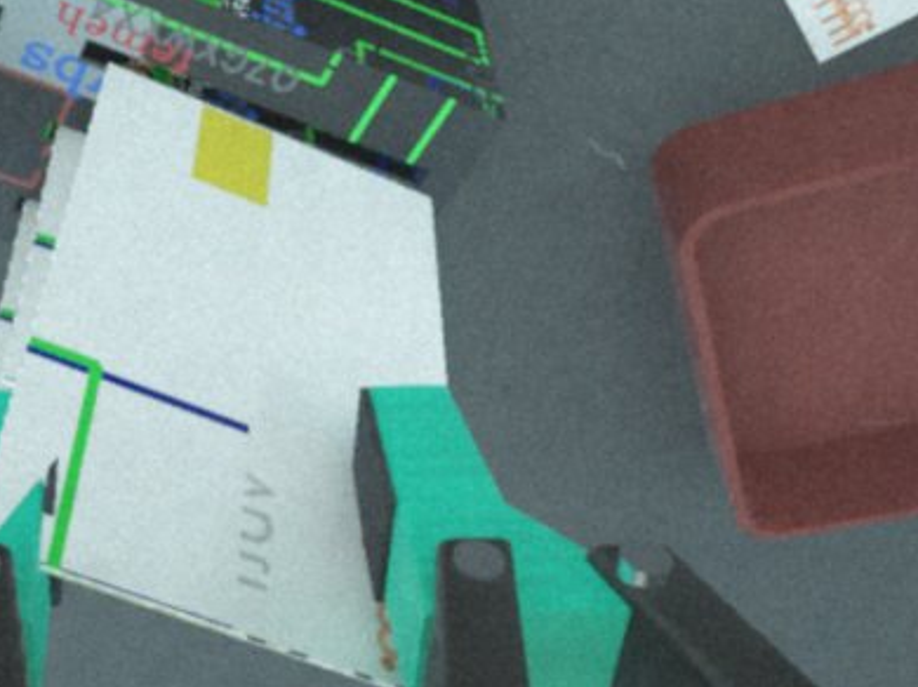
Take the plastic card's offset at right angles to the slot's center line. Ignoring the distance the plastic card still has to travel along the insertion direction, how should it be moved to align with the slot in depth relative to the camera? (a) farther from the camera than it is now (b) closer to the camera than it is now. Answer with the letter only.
b
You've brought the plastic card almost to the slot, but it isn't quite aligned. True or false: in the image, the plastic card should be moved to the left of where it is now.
True
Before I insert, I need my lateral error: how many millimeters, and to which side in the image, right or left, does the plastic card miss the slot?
2 mm, right
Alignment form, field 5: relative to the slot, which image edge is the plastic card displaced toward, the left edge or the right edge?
Right edge
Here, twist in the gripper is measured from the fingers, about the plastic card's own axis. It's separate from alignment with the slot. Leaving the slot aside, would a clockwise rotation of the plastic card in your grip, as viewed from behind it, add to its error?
Yes
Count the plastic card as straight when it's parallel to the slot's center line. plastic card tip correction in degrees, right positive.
-3
